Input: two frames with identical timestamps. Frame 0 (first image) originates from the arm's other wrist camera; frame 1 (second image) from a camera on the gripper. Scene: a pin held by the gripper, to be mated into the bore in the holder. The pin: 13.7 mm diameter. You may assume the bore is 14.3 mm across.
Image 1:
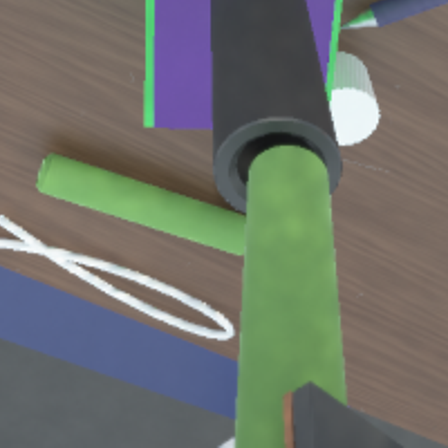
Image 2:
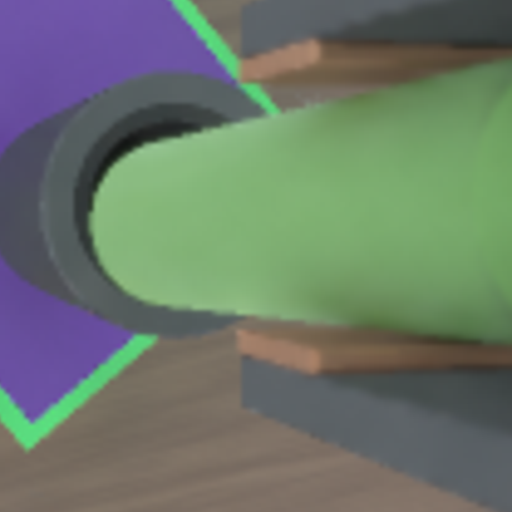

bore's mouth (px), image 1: [277, 171]
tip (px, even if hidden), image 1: [288, 171]
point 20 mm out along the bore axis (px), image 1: [288, 261]
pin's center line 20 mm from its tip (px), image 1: [289, 256]
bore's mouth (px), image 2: [175, 205]
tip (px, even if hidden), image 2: [166, 223]
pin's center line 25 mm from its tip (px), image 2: [253, 218]
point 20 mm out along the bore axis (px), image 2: [219, 204]
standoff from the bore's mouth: 1 mm
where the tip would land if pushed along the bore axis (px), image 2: [165, 223]
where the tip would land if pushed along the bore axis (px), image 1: [287, 168]
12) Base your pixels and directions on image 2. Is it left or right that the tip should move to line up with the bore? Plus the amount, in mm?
1 mm right
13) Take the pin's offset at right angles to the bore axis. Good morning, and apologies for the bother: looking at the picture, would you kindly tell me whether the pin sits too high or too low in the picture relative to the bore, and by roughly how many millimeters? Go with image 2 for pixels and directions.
Too low, by 2 mm
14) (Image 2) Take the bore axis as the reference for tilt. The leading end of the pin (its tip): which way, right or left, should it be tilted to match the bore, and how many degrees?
Right, 5°
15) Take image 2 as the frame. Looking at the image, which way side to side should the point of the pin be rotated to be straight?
Right
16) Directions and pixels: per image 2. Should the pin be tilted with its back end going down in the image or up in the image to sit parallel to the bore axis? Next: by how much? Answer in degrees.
1° down
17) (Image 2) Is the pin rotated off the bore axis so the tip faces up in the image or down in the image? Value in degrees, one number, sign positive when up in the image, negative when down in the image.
-1
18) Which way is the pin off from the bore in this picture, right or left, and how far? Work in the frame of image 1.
Right, 2 mm
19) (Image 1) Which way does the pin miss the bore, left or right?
right
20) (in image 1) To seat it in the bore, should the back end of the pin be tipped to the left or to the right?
right
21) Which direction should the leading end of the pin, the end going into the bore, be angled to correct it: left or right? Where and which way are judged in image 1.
left
